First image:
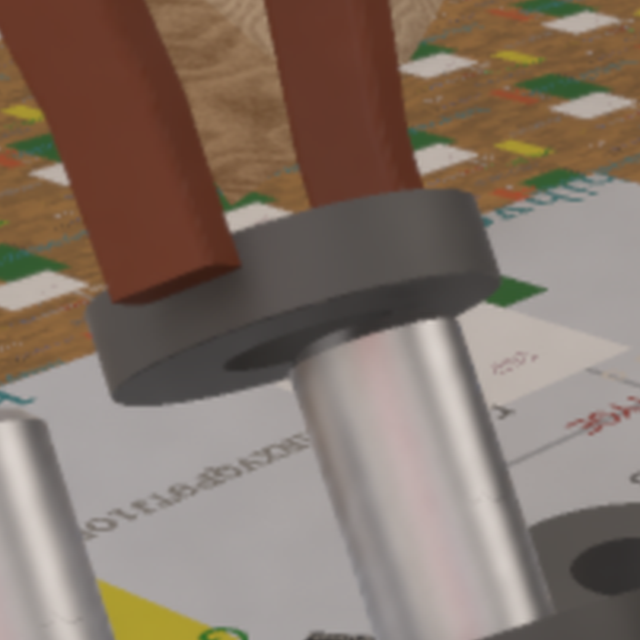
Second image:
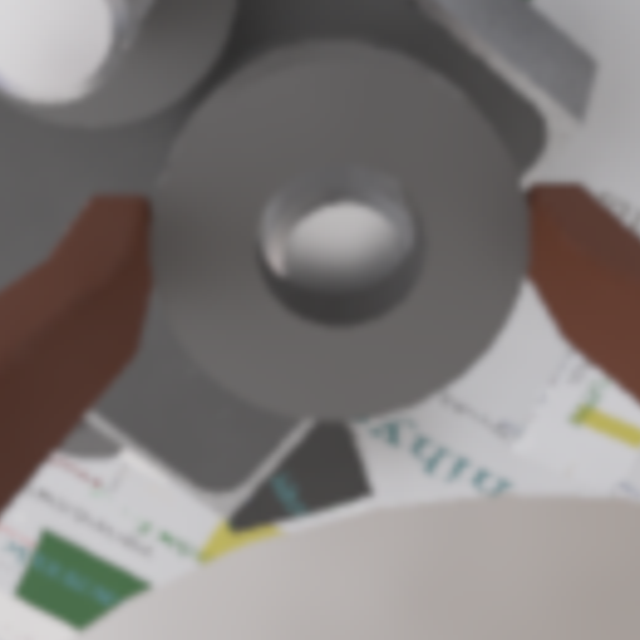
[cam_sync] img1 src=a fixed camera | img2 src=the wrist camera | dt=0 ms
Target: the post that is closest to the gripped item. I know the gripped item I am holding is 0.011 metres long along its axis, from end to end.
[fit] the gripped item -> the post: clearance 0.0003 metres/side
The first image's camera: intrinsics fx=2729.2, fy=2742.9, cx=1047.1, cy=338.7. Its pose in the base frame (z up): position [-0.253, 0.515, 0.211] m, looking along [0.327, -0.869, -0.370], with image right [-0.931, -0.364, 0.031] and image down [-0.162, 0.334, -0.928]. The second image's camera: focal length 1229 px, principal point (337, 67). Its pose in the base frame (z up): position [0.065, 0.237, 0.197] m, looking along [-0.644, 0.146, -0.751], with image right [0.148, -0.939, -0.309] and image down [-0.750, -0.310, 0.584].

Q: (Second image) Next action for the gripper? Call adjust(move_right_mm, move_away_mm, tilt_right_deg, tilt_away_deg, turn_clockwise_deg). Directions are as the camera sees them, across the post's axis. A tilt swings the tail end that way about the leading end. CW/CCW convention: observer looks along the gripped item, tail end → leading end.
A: adjust(-0.1, 7.2, 0, 0, 0)
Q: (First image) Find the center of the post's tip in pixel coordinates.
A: (369, 332)
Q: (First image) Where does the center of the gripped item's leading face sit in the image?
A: (311, 341)
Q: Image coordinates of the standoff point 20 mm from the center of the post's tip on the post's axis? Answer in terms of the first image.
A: (319, 179)
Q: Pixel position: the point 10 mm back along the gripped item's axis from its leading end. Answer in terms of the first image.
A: (286, 265)
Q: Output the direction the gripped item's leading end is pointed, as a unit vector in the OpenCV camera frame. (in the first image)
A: [0.33, 0.94, -0.08]
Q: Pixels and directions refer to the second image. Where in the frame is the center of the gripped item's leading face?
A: (336, 219)
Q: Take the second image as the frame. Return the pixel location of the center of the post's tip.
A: (344, 264)
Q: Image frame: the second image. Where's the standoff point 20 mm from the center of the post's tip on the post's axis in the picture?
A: (355, 323)
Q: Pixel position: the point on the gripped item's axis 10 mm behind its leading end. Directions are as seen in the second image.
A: (341, 244)
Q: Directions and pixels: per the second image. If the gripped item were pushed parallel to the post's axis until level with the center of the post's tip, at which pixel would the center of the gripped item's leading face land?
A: (336, 215)
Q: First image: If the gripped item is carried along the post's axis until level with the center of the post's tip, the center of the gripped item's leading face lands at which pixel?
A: (315, 352)
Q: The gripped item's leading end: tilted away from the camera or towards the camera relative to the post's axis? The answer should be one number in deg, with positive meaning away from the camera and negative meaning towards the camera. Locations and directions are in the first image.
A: 0
